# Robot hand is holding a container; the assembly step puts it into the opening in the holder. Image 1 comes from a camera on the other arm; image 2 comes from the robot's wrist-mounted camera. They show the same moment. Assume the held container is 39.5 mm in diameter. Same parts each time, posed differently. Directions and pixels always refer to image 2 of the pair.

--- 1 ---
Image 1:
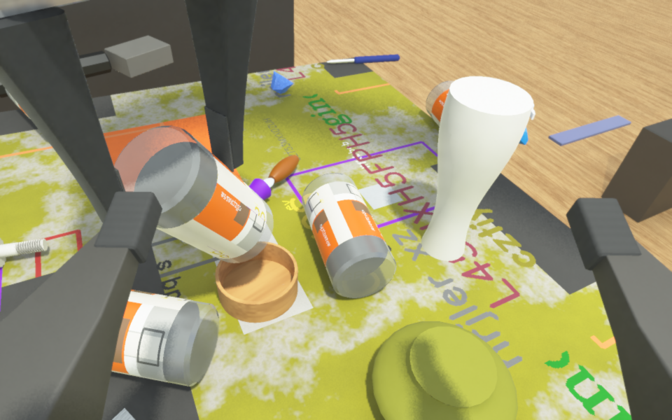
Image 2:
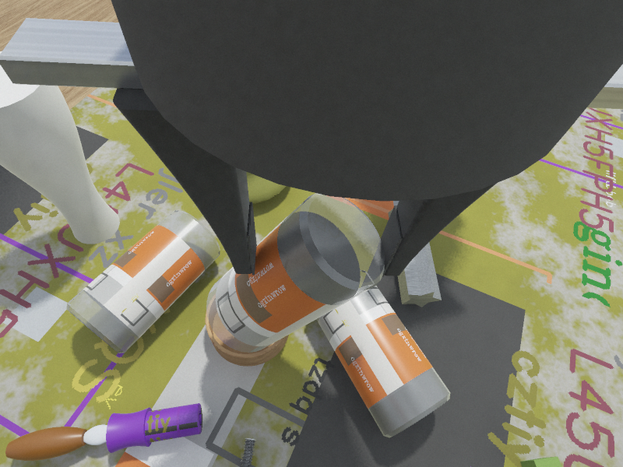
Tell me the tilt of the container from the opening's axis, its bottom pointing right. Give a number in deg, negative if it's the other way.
-31.8
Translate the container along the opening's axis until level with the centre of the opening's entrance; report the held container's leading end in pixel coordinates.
(247, 331)
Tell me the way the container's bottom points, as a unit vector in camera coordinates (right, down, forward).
[-0.59, 0.49, 0.65]

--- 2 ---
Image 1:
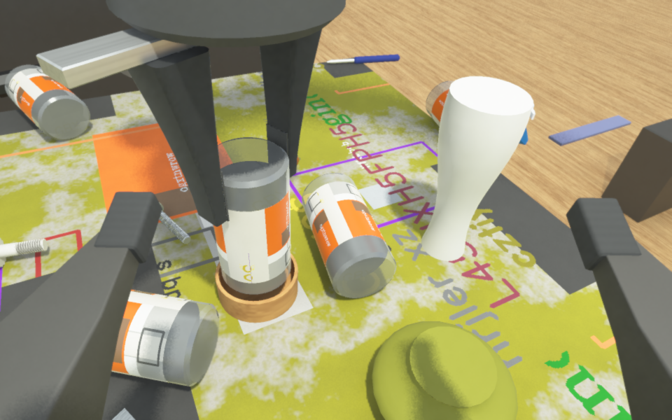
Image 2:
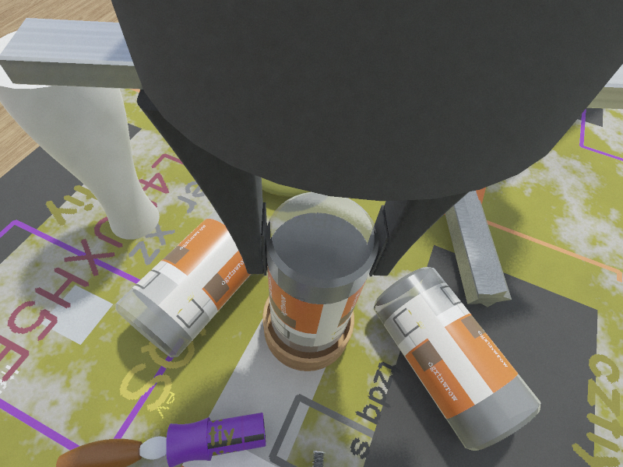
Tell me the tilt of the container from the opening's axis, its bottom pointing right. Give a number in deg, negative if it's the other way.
0.0
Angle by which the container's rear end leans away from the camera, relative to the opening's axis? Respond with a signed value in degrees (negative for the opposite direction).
0.0
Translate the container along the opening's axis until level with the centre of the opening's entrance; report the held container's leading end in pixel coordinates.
(308, 315)
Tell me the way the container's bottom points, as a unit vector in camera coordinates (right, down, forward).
[-0.06, 0.54, 0.84]
